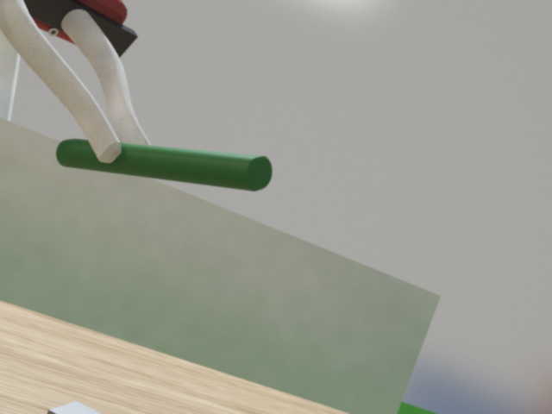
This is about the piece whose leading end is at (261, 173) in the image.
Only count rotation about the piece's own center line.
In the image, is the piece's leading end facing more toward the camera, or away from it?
toward
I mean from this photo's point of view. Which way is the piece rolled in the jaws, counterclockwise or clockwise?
counterclockwise
